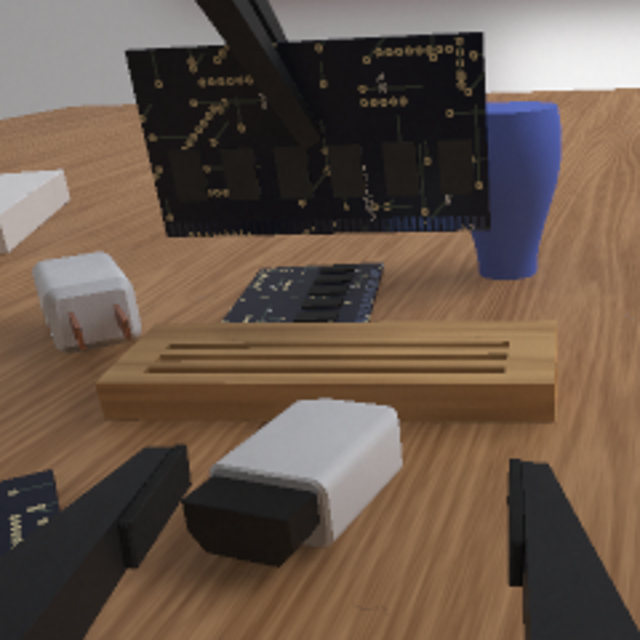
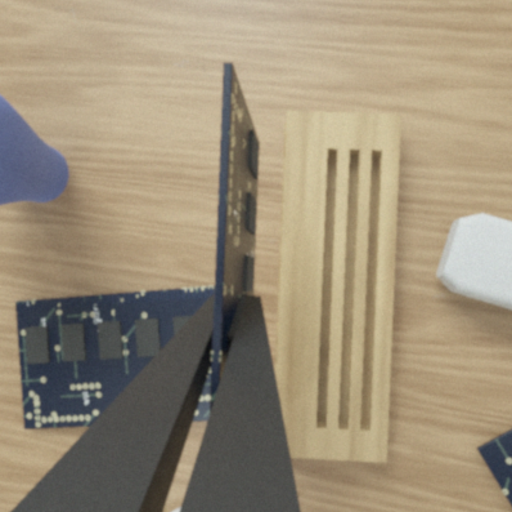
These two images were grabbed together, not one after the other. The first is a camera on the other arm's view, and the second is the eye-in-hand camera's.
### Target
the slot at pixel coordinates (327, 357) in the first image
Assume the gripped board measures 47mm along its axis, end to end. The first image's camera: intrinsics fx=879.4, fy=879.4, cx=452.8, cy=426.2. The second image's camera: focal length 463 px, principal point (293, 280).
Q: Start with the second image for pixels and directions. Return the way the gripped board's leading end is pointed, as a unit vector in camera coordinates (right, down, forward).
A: [0.03, 0.00, 1.00]
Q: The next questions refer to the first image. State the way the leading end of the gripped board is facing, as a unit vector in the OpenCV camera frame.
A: [0.06, 0.86, 0.50]
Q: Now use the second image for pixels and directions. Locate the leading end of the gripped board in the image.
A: (250, 303)
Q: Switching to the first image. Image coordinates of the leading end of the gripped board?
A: (325, 233)
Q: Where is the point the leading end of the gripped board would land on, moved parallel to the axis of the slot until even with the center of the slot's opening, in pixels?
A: (336, 313)
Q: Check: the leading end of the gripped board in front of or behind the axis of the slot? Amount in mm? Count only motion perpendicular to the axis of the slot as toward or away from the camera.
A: 29 mm behind
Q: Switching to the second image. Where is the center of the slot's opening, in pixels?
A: (348, 289)
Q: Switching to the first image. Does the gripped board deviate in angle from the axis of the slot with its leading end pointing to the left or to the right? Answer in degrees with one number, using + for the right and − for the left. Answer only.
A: 0
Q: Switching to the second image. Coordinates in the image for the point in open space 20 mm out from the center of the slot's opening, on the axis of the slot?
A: (355, 291)
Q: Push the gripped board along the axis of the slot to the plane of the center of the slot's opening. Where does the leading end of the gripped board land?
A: (259, 299)
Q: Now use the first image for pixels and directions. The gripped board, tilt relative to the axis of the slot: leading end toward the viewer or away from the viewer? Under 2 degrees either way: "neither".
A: neither
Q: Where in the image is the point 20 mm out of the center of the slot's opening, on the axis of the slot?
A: (316, 281)
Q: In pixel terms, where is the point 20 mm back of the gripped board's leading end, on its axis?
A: (315, 156)
